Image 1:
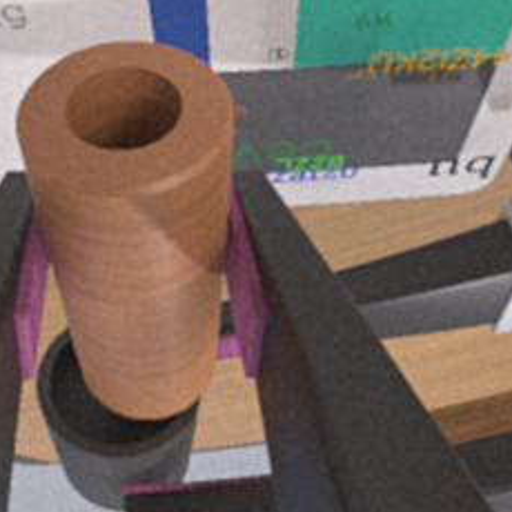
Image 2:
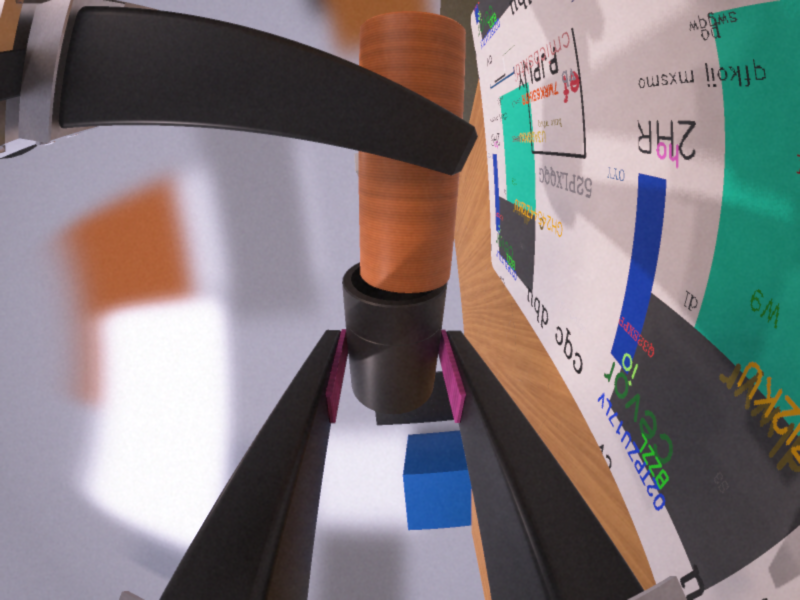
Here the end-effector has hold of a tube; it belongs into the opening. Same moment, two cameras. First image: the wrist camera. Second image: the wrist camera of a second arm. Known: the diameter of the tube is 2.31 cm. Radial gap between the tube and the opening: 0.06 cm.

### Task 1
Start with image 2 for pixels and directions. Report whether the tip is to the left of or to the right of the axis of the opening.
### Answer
Right

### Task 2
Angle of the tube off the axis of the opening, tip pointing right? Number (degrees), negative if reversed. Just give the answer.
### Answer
0.0

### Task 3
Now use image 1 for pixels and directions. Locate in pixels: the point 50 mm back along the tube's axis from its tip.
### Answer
(129,168)

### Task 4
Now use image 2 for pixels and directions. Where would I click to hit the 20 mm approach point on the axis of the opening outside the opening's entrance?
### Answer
(396,207)

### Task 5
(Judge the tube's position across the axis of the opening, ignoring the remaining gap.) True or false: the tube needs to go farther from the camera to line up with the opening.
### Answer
True

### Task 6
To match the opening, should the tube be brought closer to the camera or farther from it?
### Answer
Farther

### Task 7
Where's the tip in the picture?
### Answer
(405,271)

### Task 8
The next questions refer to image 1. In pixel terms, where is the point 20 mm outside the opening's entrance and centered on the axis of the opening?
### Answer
(114,329)

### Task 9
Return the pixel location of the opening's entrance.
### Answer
(118,380)

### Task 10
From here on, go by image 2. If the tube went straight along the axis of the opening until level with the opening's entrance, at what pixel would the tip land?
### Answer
(404,286)

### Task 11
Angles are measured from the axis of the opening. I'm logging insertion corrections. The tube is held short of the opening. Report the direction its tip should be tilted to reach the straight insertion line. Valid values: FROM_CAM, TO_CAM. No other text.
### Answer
FROM_CAM

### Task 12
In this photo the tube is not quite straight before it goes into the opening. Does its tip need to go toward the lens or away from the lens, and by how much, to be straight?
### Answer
Away from the lens, 2.4°

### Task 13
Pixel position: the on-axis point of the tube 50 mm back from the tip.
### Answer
(411,67)

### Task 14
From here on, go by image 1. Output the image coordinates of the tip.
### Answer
(148,356)

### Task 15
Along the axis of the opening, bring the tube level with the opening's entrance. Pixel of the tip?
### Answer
(148,367)

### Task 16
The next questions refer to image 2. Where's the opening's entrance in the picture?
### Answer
(394,277)

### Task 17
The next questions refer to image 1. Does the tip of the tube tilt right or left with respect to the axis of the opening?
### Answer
Right
